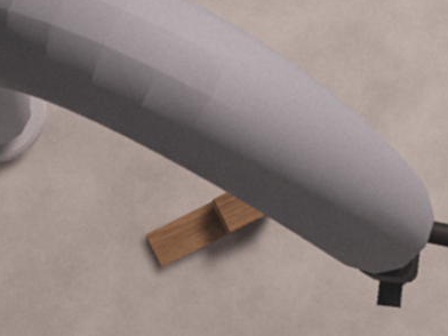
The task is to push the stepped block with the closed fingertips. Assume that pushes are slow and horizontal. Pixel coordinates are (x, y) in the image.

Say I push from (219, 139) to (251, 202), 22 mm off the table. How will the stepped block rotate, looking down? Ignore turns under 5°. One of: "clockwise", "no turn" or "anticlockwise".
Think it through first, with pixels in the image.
In the image, it goes mostly down.
The center of mass is at (229, 212).
The push's line passes right of the center of mass.
Pushing down, right of the center of mass, turns it clockwise.
Answer: clockwise
